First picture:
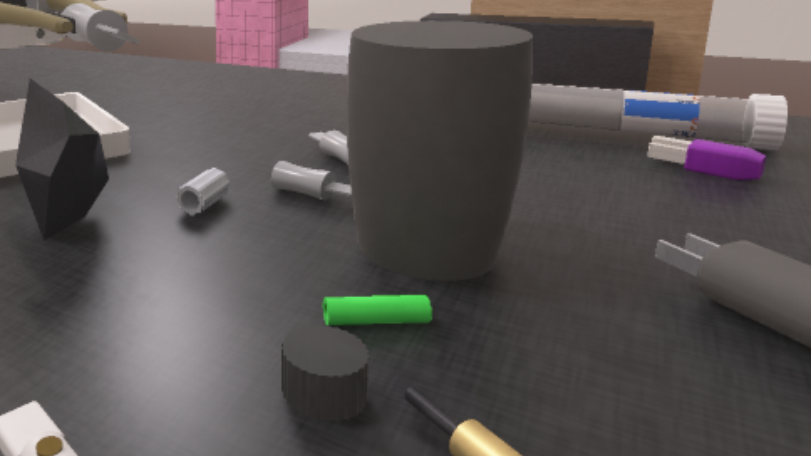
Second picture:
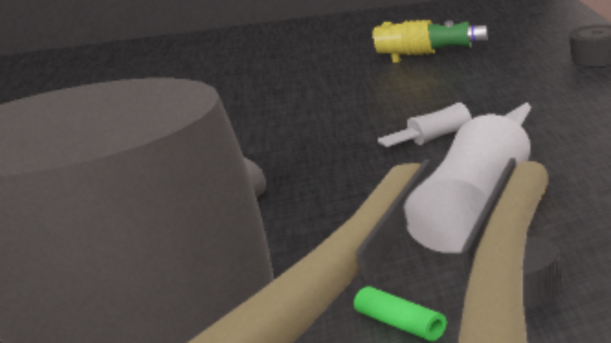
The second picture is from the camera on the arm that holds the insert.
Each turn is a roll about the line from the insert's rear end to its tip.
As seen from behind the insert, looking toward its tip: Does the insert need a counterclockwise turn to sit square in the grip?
No

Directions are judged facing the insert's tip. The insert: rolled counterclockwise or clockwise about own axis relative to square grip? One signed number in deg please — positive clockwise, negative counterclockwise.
30
